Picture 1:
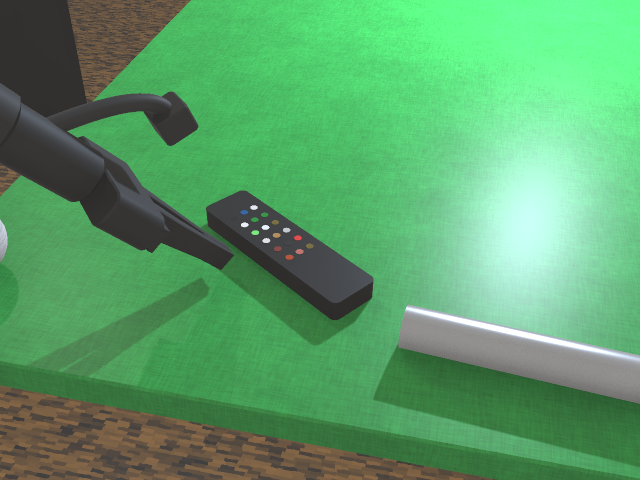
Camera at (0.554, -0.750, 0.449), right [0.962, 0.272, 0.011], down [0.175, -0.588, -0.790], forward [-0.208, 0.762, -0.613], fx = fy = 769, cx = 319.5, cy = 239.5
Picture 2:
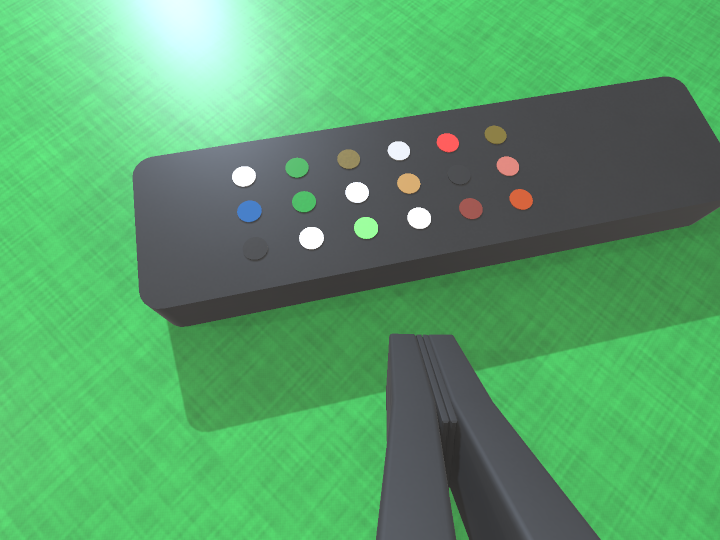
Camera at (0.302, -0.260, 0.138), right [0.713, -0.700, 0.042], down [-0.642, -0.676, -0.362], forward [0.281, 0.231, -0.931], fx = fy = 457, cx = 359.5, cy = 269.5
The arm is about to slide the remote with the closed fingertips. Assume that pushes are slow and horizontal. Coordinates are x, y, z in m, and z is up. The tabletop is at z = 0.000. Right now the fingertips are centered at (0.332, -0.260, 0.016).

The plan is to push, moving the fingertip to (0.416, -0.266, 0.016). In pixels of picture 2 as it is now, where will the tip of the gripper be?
(611, 189)

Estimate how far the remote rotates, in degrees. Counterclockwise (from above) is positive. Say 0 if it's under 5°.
10

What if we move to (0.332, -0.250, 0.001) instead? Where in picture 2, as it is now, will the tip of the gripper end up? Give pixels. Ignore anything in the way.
(386, 348)

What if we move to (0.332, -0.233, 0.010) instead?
(349, 301)

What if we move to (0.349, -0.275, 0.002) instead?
(485, 365)
